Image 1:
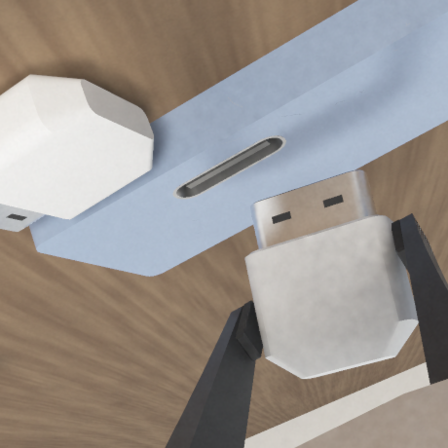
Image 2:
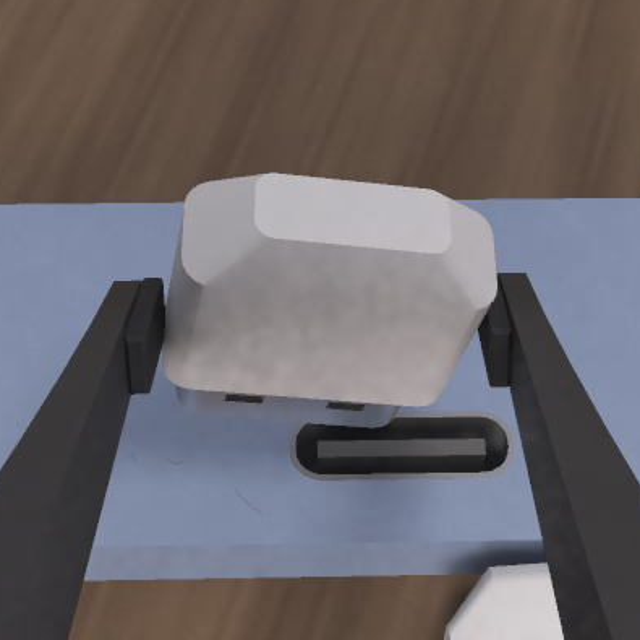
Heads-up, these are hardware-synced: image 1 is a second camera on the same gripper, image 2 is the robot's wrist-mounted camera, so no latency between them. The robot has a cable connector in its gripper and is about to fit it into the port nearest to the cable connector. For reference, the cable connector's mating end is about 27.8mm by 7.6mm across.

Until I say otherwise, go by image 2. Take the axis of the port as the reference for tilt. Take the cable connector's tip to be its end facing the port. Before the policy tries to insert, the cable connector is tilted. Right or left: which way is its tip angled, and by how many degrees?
Left, 10.3 degrees

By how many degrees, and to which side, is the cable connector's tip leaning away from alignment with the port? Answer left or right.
10.3 degrees, left
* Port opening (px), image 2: (401, 445)
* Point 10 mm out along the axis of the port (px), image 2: (406, 412)

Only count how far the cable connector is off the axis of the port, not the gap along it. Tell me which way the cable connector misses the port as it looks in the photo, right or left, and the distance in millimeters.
Left, 15 millimeters
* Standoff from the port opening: 14 mm

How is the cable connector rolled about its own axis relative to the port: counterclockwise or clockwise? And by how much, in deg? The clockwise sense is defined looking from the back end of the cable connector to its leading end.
Clockwise, 0.5°
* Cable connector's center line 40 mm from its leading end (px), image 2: (353, 214)
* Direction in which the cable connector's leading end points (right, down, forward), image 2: [-0.19, 0.53, 0.82]
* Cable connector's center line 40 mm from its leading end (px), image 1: (348, 366)
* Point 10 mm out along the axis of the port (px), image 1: (244, 205)
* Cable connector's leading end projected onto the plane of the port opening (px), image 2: (289, 441)
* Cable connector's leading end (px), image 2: (287, 394)
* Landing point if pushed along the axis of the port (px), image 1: (285, 138)

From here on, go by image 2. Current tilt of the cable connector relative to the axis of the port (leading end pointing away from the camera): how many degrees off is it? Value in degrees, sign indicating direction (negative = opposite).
-1.2

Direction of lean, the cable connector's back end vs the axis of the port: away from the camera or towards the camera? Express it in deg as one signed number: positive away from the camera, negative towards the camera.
1.2
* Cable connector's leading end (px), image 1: (307, 190)
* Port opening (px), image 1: (229, 168)
